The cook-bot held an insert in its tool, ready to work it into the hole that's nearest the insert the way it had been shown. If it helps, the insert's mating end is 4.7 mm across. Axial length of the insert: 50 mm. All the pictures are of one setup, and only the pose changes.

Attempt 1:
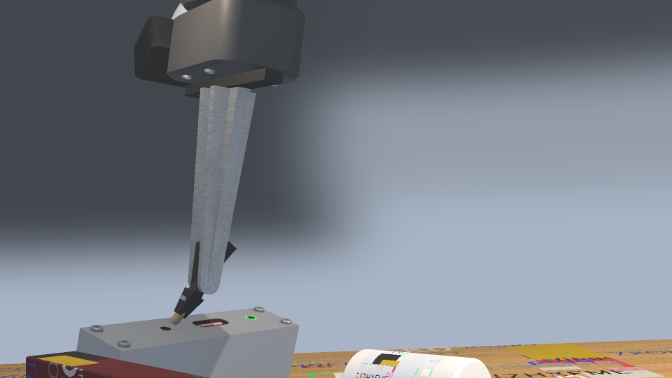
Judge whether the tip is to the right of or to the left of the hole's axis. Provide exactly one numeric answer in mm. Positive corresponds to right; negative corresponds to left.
3.3
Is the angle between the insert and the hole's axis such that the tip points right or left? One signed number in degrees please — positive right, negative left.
-26
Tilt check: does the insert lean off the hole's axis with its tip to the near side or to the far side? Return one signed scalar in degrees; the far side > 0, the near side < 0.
-20

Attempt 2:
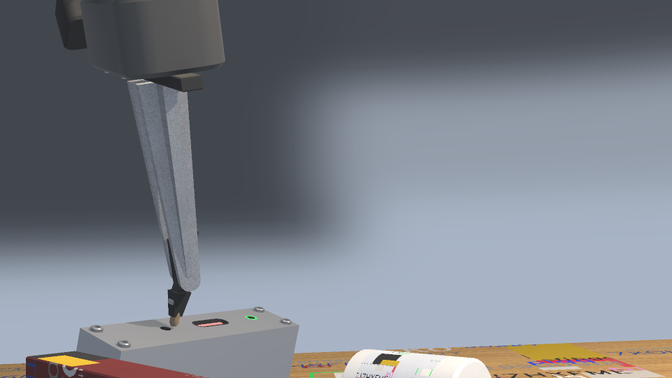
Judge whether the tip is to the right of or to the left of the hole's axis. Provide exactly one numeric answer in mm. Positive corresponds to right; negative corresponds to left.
3.6
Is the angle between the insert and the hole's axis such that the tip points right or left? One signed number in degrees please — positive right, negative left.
0
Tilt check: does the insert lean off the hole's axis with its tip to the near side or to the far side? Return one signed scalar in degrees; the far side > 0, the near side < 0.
0

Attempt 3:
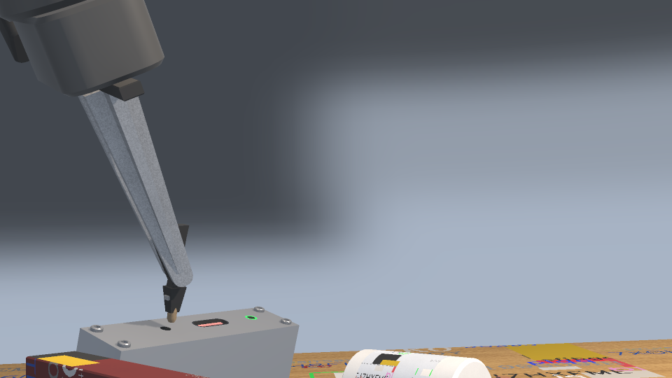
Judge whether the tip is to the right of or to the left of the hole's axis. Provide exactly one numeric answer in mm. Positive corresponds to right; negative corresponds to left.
2.2
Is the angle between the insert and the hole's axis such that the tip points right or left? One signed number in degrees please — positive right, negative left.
4
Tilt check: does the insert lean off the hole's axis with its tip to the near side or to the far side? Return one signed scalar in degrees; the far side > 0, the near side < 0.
-2

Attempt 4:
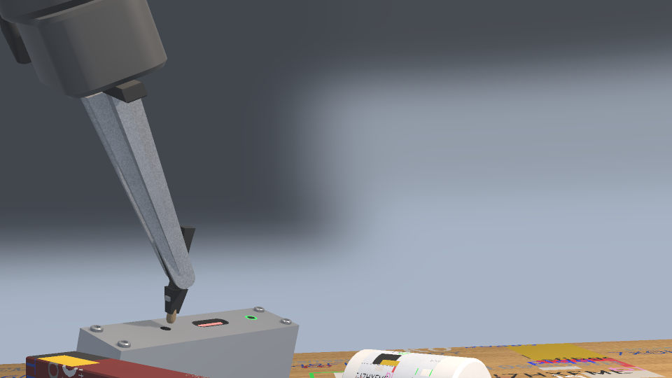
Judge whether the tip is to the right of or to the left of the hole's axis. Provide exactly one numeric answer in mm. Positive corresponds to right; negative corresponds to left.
1.7
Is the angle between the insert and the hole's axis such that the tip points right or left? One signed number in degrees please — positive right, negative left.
0
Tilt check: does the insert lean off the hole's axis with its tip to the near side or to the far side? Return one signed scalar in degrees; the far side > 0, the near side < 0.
0

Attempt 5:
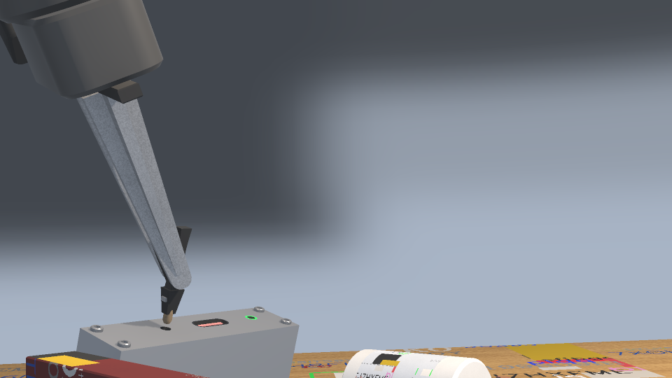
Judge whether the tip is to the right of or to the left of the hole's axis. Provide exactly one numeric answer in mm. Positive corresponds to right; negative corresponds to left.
0.0
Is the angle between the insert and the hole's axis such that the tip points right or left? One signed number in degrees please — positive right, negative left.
0
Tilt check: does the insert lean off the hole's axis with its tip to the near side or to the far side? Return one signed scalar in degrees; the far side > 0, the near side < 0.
0

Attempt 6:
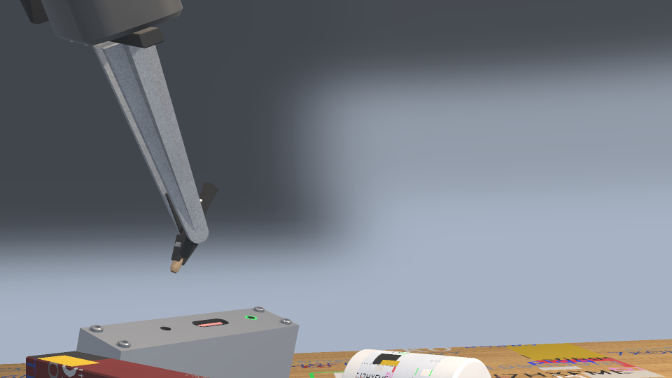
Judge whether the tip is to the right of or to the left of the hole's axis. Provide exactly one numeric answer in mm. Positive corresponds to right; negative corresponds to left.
-1.2
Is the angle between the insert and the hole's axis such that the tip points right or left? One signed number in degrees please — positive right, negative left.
-13
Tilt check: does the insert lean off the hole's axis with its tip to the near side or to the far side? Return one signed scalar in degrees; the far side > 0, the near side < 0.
-28
